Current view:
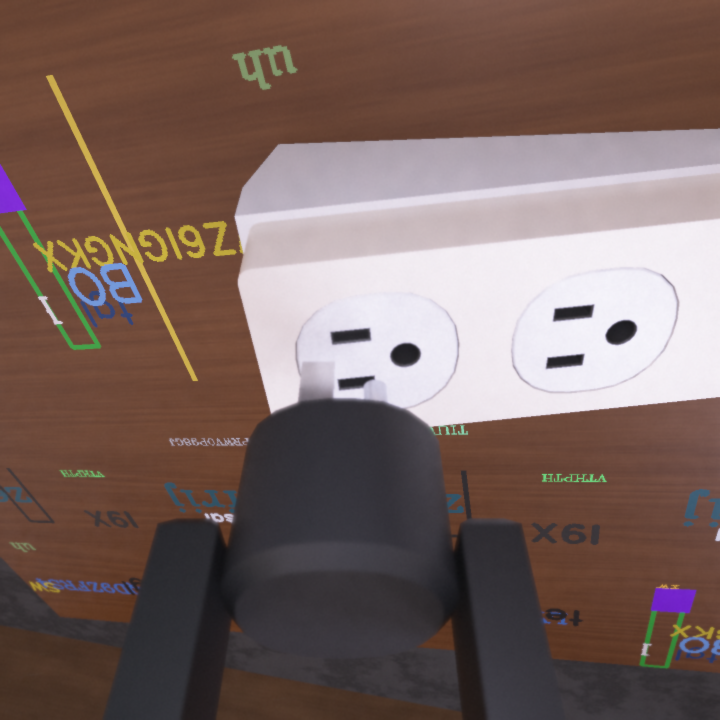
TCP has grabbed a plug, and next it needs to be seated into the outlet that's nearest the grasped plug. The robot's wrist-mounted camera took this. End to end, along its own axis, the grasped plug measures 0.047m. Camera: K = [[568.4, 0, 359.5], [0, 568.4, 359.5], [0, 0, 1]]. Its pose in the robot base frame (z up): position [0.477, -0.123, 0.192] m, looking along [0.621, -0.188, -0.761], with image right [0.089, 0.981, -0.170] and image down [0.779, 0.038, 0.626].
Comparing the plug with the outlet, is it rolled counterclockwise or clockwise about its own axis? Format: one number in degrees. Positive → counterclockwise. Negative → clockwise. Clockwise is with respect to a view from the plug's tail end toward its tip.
-5
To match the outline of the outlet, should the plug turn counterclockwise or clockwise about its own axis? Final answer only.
Counterclockwise
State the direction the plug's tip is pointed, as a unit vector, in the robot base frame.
[-0.05, -0.16, -0.99]
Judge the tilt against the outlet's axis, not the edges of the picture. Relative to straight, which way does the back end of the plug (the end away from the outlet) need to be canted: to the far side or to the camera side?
Camera side
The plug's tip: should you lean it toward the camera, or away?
away
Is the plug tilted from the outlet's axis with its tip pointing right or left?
Right
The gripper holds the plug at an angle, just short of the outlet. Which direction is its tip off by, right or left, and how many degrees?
Right, 3 degrees
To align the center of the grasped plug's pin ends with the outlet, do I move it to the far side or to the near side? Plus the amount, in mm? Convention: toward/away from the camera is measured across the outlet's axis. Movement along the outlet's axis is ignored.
0 mm
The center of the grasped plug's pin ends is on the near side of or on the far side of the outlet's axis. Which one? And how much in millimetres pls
0 mm
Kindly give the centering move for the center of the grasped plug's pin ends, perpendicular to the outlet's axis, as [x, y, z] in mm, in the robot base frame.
[0.0, 6.9, -1.6]
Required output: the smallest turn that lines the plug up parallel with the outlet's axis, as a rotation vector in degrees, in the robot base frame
[-3, -3, 1]
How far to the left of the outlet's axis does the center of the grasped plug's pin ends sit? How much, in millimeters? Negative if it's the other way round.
+7
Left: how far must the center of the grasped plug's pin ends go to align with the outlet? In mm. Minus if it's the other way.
-7
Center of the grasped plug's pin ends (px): [346, 386]
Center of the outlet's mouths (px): [377, 358]
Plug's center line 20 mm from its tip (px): [343, 466]
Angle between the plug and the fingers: 3 deg
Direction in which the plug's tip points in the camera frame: [0.00, -0.66, 0.75]
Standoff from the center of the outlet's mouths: 8 mm
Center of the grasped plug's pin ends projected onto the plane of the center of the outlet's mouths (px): [344, 361]
